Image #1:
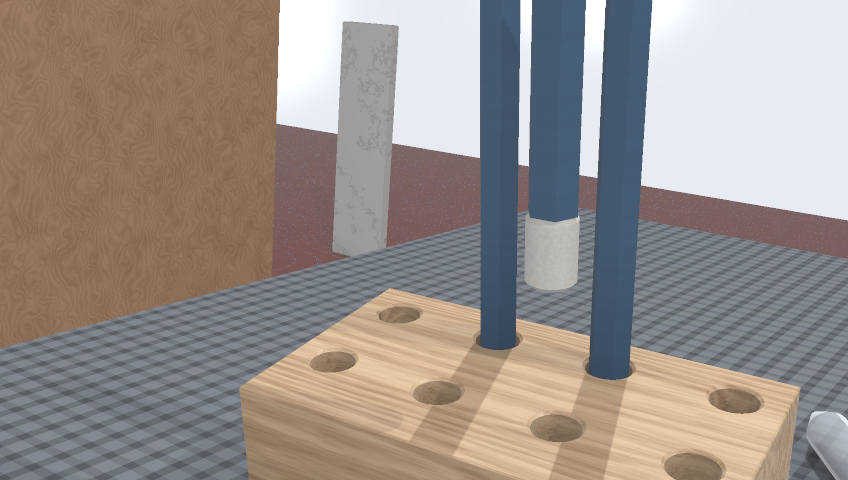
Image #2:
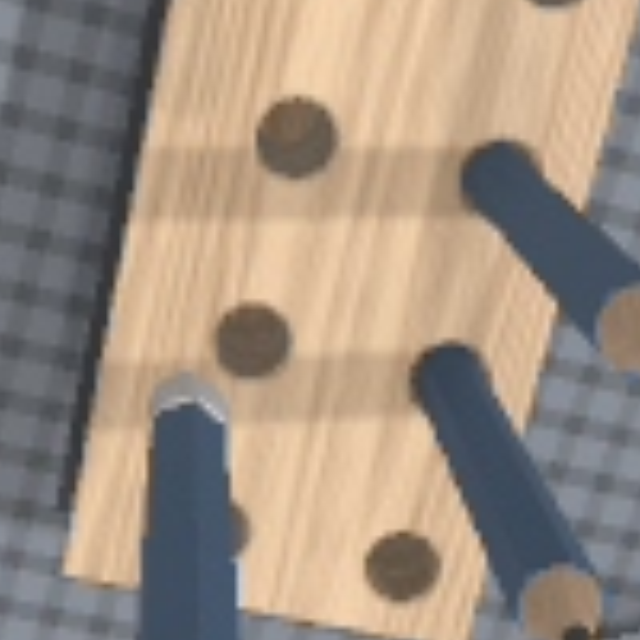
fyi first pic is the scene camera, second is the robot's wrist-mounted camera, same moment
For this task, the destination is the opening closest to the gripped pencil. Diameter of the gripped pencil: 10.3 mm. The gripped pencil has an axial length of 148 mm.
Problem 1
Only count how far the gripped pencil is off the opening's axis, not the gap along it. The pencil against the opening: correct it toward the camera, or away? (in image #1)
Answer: away

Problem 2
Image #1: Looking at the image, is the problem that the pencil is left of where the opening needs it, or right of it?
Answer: It's left of it.

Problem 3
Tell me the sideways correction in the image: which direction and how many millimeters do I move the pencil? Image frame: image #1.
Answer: Right, 2 mm

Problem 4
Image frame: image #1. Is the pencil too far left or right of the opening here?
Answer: left
